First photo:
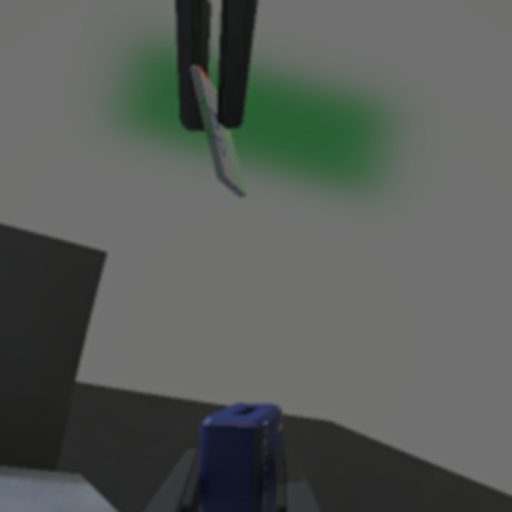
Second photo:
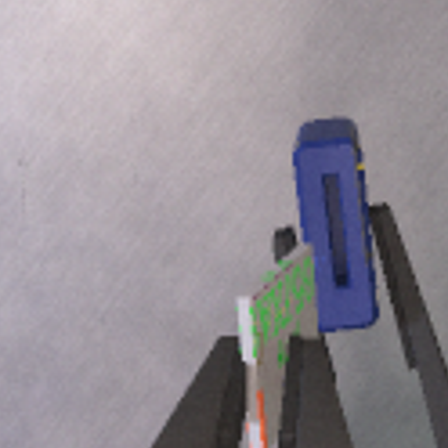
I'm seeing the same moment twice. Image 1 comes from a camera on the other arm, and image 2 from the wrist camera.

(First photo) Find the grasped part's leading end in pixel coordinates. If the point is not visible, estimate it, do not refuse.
[233, 188]
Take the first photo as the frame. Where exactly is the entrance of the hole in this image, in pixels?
[247, 409]
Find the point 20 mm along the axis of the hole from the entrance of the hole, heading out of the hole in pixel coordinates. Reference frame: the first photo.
[248, 332]
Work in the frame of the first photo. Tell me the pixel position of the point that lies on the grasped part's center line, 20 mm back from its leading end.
[216, 120]
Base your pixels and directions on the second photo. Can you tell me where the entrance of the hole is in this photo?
[337, 232]
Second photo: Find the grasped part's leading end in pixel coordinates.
[311, 313]
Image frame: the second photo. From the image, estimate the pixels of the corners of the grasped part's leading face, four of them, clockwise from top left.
[300, 243], [312, 243], [322, 380], [310, 379]
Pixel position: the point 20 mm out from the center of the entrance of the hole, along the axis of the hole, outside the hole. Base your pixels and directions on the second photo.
[337, 252]
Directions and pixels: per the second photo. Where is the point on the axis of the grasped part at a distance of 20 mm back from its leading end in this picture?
[275, 352]
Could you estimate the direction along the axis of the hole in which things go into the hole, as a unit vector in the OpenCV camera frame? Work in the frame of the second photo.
[0.04, -0.12, 0.99]
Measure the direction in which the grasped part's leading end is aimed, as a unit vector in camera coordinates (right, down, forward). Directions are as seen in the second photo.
[0.29, -0.16, 0.94]
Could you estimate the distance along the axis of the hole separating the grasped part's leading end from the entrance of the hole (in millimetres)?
57.9 mm
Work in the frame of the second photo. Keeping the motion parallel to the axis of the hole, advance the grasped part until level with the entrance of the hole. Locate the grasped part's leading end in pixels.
[315, 241]
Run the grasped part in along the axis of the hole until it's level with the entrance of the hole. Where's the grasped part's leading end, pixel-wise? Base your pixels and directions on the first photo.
[227, 409]
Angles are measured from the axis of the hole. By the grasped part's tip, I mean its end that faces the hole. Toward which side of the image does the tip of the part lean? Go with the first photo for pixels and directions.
Right
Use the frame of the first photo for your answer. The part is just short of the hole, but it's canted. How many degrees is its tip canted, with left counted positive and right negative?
-15°
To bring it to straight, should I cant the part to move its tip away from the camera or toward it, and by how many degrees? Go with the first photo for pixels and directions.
Tip away from the camera, 2°
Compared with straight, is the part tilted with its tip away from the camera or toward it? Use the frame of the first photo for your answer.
It's tilted with its tip toward the camera.
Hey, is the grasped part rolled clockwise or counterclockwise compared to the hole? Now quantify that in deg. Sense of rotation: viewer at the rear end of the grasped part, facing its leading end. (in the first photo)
Clockwise, 3 deg
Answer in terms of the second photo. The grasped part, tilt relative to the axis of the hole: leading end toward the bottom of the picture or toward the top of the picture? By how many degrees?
Up, 3 deg
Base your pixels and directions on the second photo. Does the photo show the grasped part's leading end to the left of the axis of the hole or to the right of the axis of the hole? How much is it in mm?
Left, 4.7 mm
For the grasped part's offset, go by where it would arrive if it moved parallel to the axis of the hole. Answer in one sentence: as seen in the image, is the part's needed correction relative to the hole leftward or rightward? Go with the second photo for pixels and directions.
Its needed correction is rightward.
